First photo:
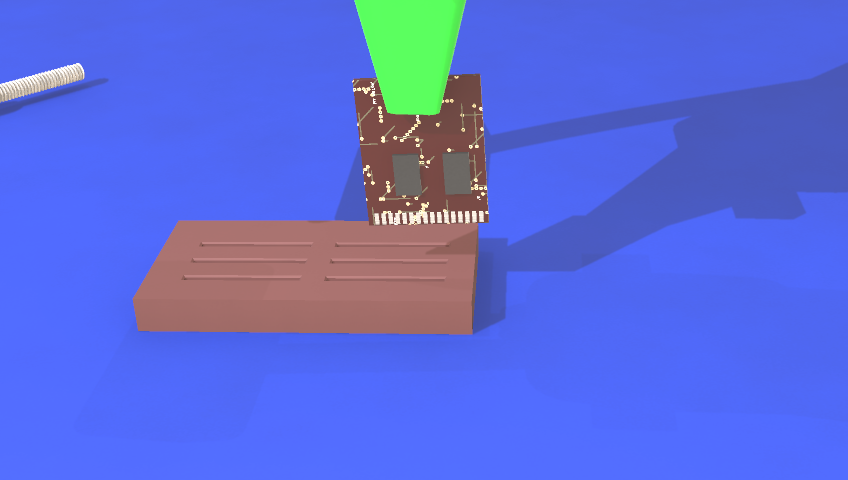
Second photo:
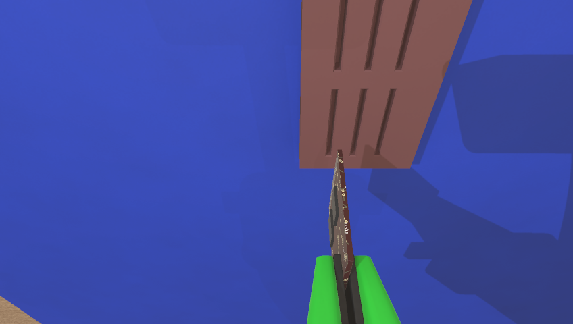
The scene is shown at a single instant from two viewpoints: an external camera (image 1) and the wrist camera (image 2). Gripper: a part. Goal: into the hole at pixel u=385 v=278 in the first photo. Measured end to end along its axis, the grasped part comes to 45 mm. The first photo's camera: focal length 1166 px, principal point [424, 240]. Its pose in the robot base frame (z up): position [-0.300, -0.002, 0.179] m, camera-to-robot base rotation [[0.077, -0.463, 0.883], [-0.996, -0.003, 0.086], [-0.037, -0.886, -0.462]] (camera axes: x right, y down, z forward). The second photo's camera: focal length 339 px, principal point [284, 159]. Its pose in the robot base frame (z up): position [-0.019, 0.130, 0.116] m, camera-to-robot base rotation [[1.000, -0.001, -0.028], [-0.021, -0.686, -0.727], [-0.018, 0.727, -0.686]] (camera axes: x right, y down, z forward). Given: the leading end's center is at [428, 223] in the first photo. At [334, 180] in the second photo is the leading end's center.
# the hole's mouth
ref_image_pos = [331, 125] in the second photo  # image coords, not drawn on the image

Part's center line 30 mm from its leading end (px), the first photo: [420, 127]
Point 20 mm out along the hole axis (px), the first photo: [381, 217]
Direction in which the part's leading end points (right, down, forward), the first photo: [0.08, 0.87, 0.48]
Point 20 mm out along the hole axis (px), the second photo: [335, 161]
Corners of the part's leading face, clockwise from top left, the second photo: [337, 149], [341, 149], [332, 207], [328, 207]
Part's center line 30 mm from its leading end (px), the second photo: [339, 247]
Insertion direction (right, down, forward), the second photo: [0.02, -0.73, 0.69]
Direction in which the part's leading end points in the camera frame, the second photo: [0.05, -0.70, 0.71]
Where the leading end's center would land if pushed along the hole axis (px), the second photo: [331, 149]
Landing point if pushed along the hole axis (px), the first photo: [431, 277]
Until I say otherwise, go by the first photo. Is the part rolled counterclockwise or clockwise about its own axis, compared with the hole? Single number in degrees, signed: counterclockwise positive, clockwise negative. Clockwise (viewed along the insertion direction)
-1.2
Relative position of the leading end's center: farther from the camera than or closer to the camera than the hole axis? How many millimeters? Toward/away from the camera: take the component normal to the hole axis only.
Closer, 0.6 mm
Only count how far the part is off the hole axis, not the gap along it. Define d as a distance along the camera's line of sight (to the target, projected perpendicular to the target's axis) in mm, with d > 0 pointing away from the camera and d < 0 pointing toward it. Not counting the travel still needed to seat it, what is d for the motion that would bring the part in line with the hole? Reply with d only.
0.6
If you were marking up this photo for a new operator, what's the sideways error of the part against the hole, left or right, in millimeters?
Right, 13.5 mm
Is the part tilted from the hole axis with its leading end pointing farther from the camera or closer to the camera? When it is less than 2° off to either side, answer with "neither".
neither
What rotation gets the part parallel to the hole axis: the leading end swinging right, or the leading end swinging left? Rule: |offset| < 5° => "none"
none
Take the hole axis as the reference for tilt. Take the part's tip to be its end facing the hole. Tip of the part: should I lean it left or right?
Left.
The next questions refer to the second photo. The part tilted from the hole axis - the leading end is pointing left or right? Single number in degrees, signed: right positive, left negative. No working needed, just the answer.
+1.2
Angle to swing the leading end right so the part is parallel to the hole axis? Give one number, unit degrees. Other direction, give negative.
-1.2
